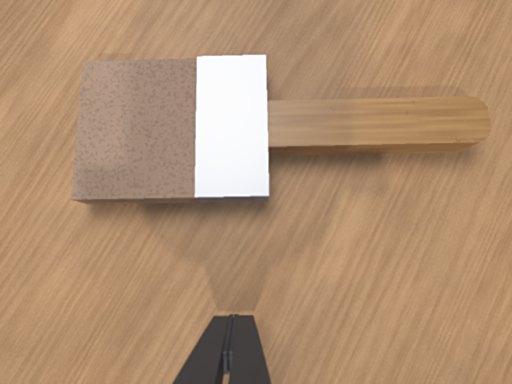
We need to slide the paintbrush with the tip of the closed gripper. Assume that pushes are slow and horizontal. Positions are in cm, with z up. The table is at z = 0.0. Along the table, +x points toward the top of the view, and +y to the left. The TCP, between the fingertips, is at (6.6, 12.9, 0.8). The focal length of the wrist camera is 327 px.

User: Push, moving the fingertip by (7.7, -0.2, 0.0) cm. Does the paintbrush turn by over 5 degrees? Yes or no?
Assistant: No

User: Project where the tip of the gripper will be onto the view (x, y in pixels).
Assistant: (241, 114)

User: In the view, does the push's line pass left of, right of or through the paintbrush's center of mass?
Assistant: Through it

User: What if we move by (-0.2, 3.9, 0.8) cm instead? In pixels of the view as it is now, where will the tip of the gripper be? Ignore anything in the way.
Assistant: (110, 333)
